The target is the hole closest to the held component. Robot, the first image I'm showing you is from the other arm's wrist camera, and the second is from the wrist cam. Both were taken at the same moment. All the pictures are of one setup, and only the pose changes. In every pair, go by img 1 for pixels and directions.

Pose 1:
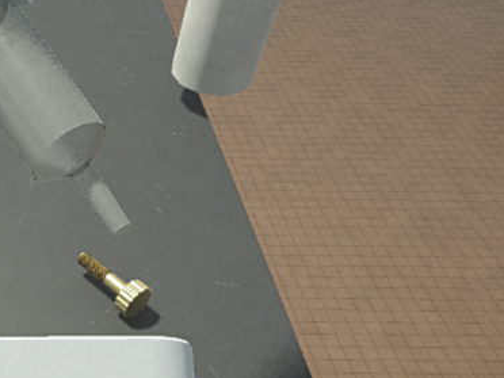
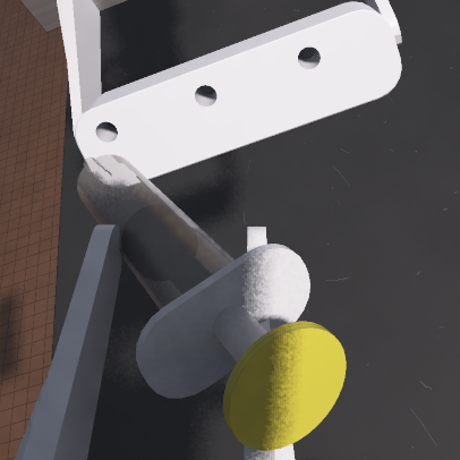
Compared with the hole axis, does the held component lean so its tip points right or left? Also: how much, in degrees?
29° right

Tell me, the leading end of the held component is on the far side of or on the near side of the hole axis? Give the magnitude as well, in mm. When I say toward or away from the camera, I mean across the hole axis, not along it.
1.7 mm to the far side

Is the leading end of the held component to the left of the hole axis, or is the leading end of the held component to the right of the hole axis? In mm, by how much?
0.3 mm right

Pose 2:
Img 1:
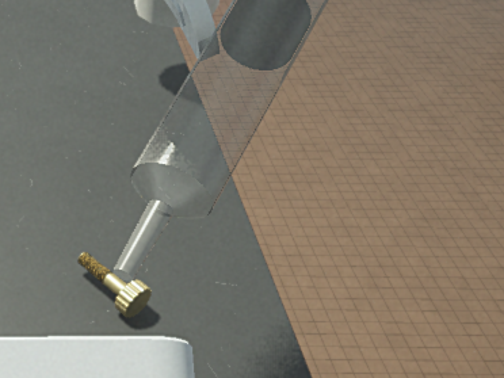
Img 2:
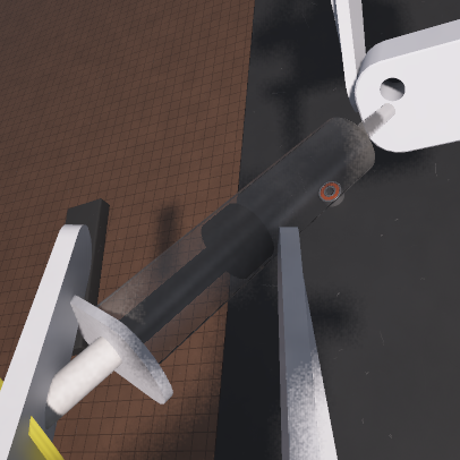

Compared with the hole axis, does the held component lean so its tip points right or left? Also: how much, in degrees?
30° left

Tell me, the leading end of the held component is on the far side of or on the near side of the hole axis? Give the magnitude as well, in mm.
0.5 mm to the far side

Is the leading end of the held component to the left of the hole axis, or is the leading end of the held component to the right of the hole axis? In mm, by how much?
0.1 mm right

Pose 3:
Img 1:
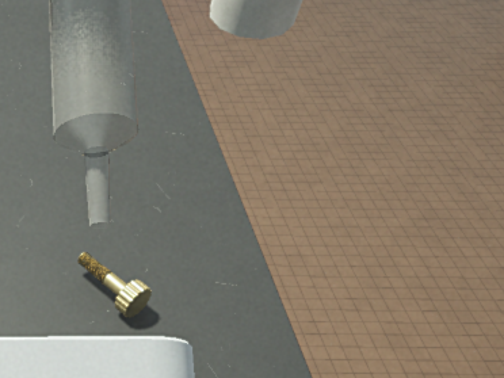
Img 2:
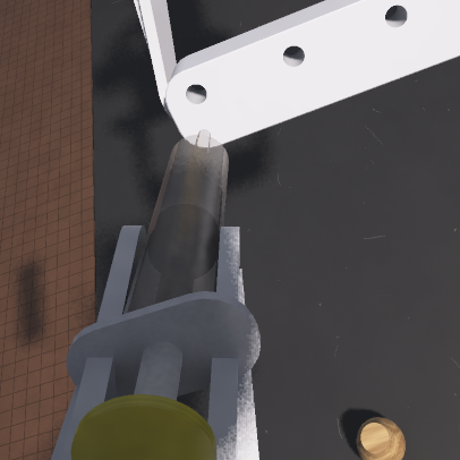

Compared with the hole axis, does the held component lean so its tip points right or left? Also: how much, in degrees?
0°

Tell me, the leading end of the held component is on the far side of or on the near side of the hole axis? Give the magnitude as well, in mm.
4.2 mm to the far side

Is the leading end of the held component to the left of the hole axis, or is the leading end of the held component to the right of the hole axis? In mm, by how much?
2.8 mm left
